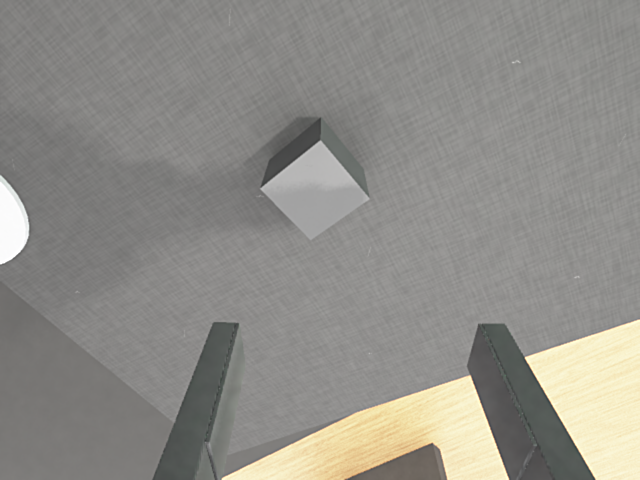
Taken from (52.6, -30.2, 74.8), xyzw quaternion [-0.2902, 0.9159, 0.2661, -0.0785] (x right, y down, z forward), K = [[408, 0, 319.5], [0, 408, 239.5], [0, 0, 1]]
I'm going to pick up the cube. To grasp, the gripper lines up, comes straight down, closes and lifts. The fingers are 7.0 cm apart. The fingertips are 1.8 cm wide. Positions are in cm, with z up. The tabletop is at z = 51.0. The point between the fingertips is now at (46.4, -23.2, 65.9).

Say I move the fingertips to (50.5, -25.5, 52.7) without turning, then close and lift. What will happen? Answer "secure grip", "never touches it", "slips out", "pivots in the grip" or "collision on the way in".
never touches it

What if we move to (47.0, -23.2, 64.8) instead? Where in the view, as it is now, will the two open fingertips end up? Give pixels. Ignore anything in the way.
(232, 311) and (448, 312)

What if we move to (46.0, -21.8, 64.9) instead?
(238, 350) and (442, 351)

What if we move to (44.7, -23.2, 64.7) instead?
(292, 337) and (496, 338)

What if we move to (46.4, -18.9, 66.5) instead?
(179, 427) and (384, 429)

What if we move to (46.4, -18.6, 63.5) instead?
(197, 365) and (370, 366)

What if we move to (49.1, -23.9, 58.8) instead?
(224, 182) and (389, 182)

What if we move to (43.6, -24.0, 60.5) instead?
(329, 266) and (493, 266)
